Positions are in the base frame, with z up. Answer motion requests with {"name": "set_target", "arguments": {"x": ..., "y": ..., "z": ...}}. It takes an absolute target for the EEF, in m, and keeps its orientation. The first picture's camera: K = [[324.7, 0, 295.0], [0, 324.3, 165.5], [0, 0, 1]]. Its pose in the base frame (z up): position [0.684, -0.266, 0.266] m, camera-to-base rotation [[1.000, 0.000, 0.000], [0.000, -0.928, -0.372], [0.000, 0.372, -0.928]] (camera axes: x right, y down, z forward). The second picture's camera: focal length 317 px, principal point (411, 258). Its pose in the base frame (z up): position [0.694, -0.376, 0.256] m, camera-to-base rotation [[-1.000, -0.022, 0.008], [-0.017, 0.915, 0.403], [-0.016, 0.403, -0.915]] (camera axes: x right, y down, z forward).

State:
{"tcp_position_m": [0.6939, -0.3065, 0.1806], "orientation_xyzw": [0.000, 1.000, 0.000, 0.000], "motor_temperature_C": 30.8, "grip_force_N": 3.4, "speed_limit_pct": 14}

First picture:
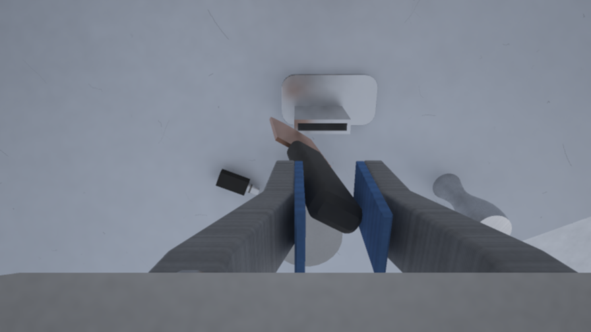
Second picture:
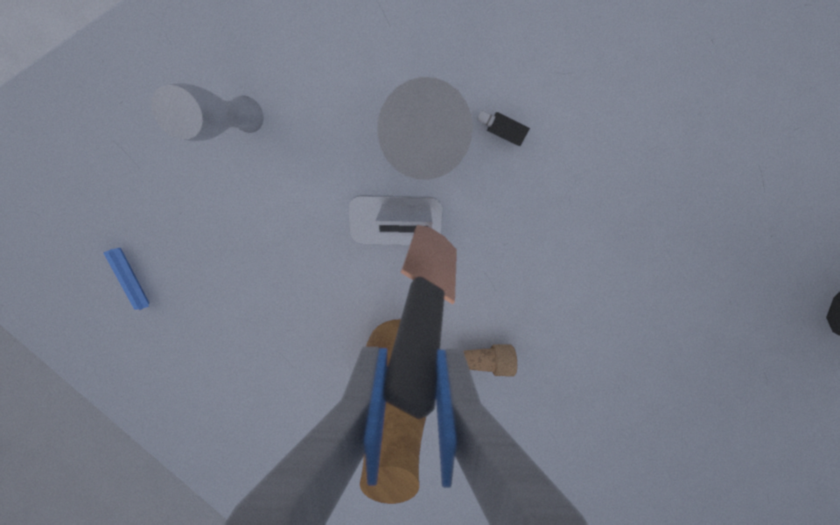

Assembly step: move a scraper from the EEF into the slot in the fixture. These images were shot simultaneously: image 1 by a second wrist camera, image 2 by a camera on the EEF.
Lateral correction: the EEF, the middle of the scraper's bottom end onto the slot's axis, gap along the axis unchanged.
{"name": "set_target", "arguments": {"x": 0.7137, "y": -0.3073, "z": 0.1806}}
